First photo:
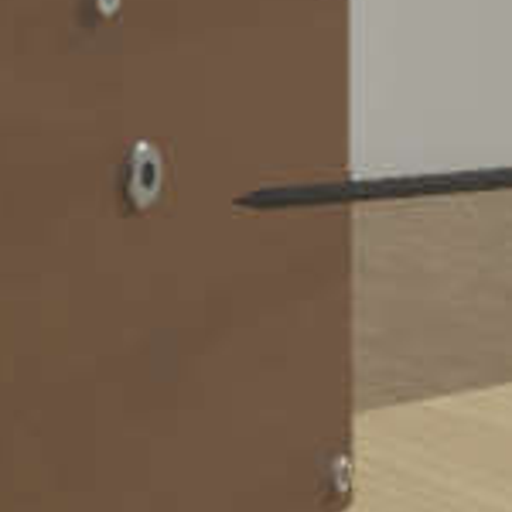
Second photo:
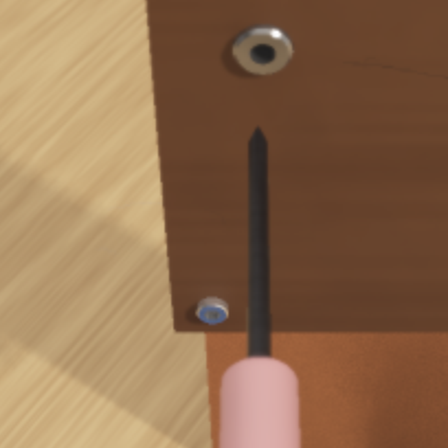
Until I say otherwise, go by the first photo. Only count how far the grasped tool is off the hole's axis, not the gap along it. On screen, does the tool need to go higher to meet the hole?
Yes

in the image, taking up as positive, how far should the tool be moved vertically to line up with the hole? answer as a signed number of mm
+2 mm

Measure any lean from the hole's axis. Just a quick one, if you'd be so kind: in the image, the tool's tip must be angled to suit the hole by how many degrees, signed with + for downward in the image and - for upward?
-8.1°

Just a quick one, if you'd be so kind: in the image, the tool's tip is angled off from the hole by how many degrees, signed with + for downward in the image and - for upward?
+8.1°
